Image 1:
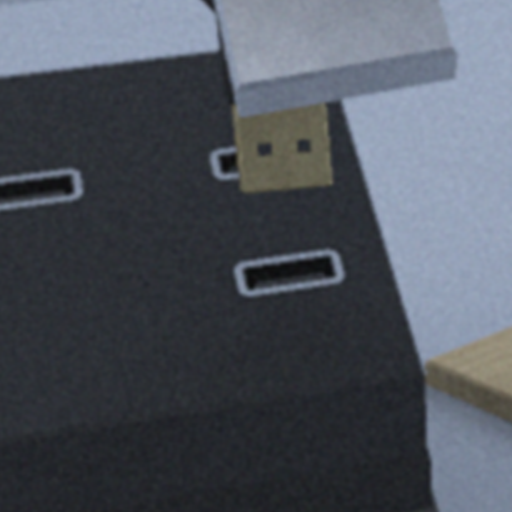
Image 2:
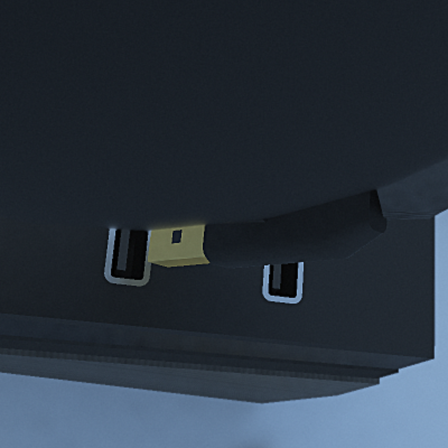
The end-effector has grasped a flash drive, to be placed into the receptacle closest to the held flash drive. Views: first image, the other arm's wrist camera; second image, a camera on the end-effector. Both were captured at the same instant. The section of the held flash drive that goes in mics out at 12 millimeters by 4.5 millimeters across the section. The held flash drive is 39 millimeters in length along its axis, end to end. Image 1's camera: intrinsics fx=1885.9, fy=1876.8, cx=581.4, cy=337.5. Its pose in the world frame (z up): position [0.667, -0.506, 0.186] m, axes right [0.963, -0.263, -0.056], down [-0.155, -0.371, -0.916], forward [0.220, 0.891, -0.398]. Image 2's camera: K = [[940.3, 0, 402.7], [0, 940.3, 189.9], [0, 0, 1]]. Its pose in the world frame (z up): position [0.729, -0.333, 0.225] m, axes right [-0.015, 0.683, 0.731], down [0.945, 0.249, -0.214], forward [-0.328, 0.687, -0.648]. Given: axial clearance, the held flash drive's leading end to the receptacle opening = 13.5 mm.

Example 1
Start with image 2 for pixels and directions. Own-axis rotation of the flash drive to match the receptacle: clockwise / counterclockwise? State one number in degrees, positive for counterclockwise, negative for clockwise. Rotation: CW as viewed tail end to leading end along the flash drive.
-1
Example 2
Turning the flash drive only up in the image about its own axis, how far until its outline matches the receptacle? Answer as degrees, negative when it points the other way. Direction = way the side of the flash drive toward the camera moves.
1
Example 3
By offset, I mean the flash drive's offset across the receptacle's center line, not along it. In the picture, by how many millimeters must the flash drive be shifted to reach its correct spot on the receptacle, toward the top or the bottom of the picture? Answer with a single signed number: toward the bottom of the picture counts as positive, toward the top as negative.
-1 mm
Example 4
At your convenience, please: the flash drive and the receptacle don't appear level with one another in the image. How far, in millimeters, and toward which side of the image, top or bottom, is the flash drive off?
Toward the bottom, 1 mm
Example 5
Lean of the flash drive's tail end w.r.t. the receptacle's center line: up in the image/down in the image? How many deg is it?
4 deg down
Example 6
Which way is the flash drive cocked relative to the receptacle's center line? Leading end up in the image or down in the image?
Up
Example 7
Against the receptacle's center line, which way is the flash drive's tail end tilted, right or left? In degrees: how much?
33 deg right
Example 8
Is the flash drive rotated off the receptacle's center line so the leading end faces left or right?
Left
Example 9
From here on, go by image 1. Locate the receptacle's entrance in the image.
[289, 272]
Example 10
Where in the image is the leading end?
[285, 188]
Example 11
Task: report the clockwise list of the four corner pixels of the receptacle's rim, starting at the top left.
[241, 267], [331, 254], [337, 278], [246, 291]
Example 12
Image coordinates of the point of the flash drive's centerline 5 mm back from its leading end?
[282, 151]
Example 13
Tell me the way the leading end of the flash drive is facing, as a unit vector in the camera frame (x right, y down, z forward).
[0.06, 0.98, 0.19]
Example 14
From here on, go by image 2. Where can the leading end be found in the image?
[161, 225]
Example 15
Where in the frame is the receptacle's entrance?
[131, 240]
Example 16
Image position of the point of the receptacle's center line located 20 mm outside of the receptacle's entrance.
[157, 207]
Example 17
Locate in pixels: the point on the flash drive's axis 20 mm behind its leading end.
[264, 213]
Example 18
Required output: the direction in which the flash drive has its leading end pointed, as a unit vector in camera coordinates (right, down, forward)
[-0.85, 0.11, 0.51]
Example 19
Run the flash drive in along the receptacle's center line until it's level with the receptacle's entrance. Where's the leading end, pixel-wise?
[143, 247]
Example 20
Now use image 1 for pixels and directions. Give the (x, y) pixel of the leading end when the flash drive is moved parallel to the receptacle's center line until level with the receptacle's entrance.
[292, 262]
